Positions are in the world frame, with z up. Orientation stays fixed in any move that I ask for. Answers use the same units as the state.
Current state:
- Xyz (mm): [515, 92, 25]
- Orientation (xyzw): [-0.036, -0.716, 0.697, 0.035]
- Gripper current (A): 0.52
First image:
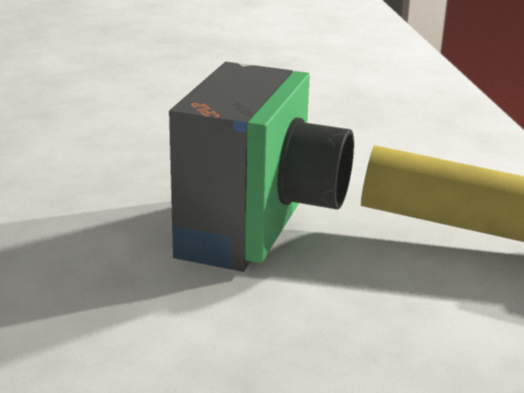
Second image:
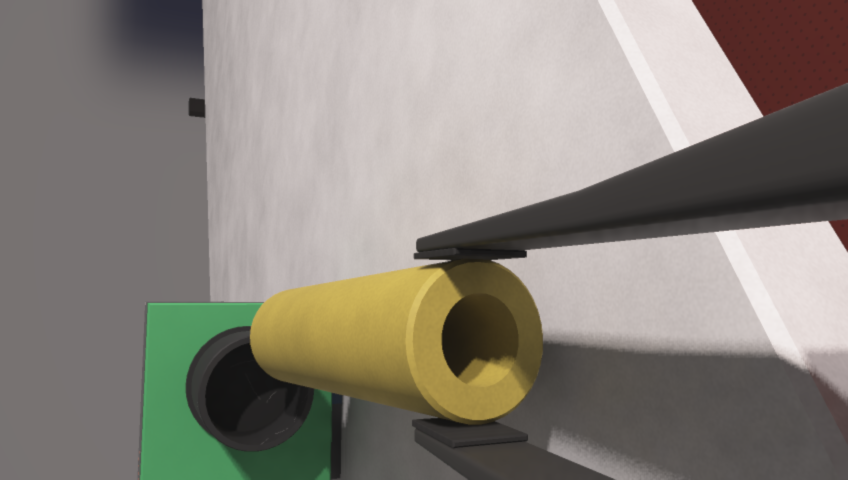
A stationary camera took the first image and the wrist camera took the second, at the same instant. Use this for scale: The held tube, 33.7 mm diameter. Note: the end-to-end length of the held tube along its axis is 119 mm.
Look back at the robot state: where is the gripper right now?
[515, 92, 25]
